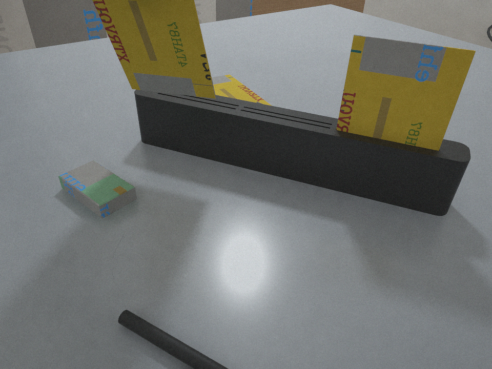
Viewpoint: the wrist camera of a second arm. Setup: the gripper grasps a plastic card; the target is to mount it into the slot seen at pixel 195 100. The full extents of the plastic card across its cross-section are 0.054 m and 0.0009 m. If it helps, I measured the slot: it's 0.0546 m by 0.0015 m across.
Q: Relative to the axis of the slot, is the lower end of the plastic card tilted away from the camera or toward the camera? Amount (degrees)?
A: Away, 17°
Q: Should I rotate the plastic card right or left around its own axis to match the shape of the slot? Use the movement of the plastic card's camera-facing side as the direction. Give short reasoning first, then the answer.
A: Across its lower end, its midline runs from (134, 89) to (213, 98)
Matched to the slot, that would run from (136, 86) to (212, 101)
So it's rolled about 6° right
Answer: Left
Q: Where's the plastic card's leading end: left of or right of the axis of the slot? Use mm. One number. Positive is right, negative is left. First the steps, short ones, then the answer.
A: Lower end at (173, 93), slot at (195, 100)
Gap along the axis ≈ 8.9 mm
Pushed straight in, it lands at (174, 107)
Its miss has a component of 21.9 px left
Scale that way ≈ 1.64 px/mm
Offset = 21.9 / 1.64 = 13.4 mm
Answer: -13.4
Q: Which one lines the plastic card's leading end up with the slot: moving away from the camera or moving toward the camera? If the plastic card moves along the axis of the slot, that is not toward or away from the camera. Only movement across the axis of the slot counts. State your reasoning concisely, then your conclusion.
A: Lower end at (173, 93), slot at (195, 100)
Gap along the axis ≈ 8.9 mm
Pushed straight in, it lands at (174, 107)
Its miss has a component of 5.6 px toward the camera
Scale that way ≈ 0.7 px/mm
Offset = 5.6 / 0.7 = 8.0 mm
Answer: Away
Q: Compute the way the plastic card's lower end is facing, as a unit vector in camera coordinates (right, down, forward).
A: [0.11, 0.57, 0.81]
